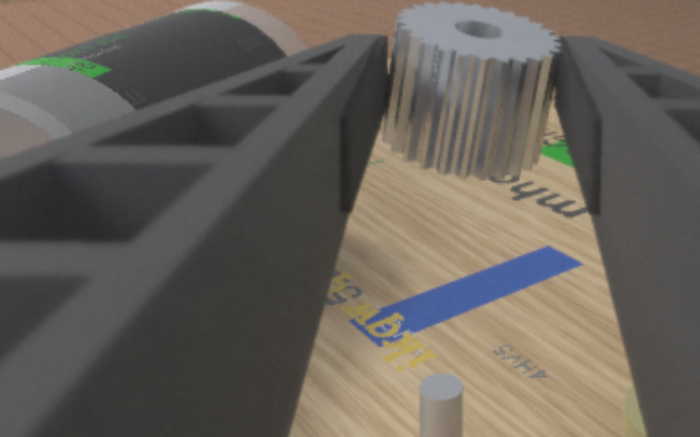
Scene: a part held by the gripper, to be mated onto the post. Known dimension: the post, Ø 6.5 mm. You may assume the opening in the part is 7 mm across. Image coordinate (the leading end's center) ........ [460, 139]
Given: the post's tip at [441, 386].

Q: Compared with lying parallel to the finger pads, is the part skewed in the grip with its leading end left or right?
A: left
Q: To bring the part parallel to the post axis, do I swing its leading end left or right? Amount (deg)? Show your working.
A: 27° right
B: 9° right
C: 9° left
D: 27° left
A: Leading end at [460, 139]
10 mm back along its center line: [471, 74]
If it were straight, that would be at [460, 70]
The difference has a component of 10.9 px right
At about 7.08 px/mm, that's 10.9 / 7.08 = 1.5 mm
Its top leans asin(1.5 / 10) = 9° that way, so its leading end points left
So: B
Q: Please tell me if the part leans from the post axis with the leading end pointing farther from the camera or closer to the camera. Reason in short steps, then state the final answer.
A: If it were straight, the part would be seen about 71° from end-on
It's seen about 65° from end-on
Its top leans 71 - 65 = 6° closer to the camera, so its leading end points farther from the camera
So: farther
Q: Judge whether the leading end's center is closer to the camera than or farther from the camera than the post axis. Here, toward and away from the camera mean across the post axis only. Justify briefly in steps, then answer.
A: Leading end at [460, 139], post at [441, 386]
Gap along the axis ≈ 38.3 mm
Pushed straight on, it lands at [458, 392]
Its miss has a component of 5.8 px closer to the camera
Scale that way ≈ 4.19 px/mm
Offset = 5.8 / 4.19 = 1.4 mm
So: closer
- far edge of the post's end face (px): [441, 373]
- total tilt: 11°
